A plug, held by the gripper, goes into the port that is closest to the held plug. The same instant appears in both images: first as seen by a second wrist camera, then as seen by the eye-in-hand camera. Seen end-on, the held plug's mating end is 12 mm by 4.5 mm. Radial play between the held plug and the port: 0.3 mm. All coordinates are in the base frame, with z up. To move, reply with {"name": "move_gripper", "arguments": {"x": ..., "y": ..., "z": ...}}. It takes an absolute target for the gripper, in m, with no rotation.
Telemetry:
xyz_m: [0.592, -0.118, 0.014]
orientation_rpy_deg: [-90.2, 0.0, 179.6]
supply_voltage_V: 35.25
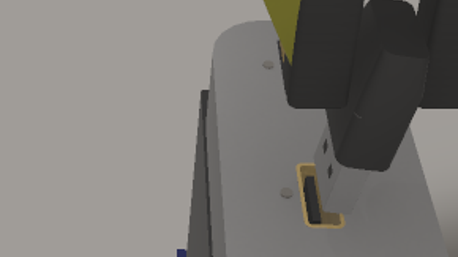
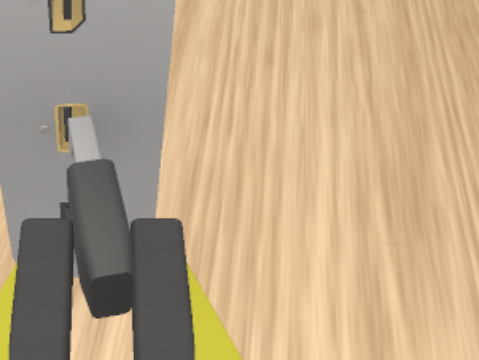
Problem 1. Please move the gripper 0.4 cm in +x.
{"name": "move_gripper", "arguments": {"x": 0.596, "y": -0.118, "z": 0.014}}
